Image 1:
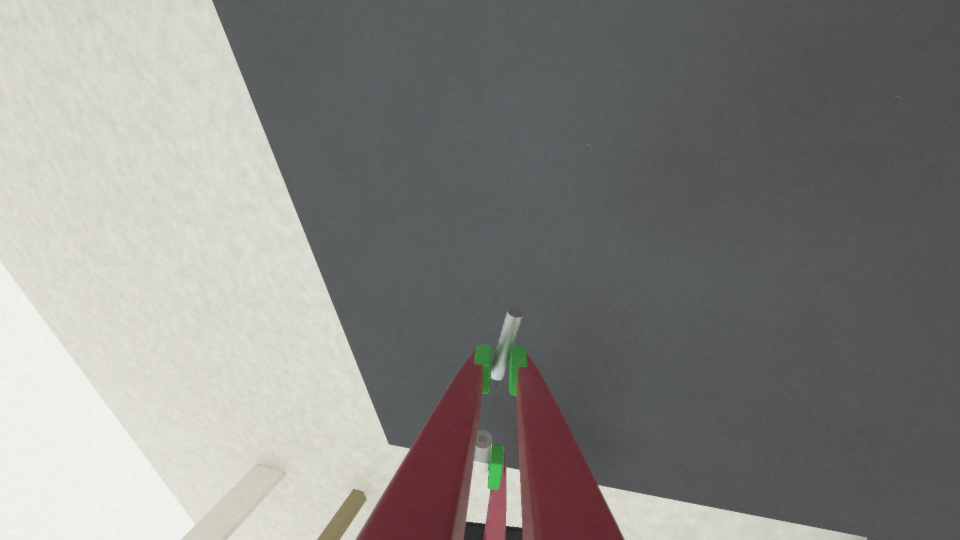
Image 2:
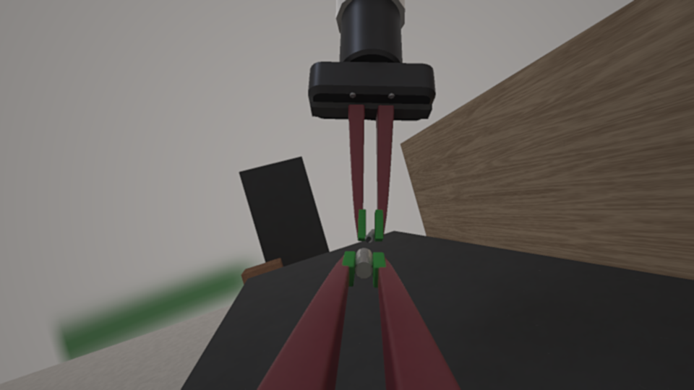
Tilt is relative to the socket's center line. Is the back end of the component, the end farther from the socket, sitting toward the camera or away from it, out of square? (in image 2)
Away from it
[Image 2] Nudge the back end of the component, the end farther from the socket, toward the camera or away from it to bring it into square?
Toward the camera
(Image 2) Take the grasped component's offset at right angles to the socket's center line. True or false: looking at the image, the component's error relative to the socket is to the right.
True
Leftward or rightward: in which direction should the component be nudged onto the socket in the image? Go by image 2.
Leftward
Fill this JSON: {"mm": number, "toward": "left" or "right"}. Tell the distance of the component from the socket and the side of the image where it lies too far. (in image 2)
{"mm": 2.3, "toward": "right"}
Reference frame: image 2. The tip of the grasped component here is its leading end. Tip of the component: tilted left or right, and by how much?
Left by 8°
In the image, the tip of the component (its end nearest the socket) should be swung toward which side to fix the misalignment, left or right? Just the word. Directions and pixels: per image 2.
right
